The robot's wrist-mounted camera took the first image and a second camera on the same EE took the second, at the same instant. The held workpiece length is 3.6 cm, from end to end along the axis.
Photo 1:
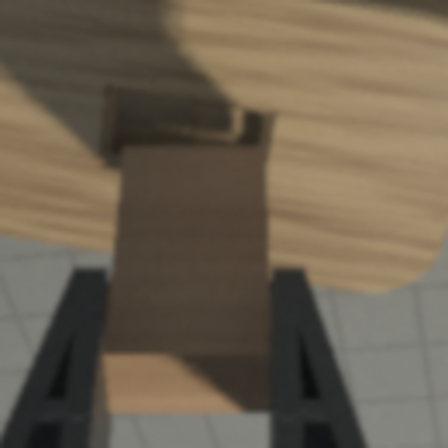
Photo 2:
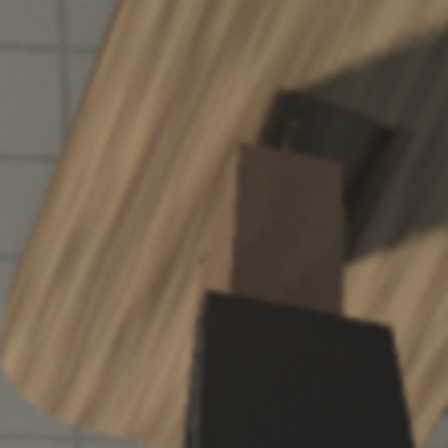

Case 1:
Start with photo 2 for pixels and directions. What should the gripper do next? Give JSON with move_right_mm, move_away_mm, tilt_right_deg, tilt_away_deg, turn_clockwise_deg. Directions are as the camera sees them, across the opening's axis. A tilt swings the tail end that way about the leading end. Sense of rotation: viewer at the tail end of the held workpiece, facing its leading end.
{"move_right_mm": 3.6, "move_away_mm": -0.8, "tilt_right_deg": 1, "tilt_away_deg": -5, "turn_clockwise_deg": 7}
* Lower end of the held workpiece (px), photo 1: (195, 176)
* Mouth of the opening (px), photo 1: (185, 140)
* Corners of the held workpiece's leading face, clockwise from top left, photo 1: (123, 146), (266, 146), (265, 205), (128, 205)
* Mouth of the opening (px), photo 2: (305, 199)
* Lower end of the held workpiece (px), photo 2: (267, 224)
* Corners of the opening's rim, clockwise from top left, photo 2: (289, 102), (396, 139), (320, 289), (218, 257)
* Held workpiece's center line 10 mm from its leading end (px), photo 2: (265, 294)
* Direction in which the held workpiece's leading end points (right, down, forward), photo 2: [0.00, -0.72, 0.70]
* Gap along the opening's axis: 3.1 mm
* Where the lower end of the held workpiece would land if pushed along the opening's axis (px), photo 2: (268, 206)
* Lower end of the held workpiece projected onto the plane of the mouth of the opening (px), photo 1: (198, 161)

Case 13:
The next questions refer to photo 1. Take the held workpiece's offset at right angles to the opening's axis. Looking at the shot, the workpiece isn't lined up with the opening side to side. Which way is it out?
Right

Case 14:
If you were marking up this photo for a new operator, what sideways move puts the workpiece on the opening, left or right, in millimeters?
Left, 2.2 mm
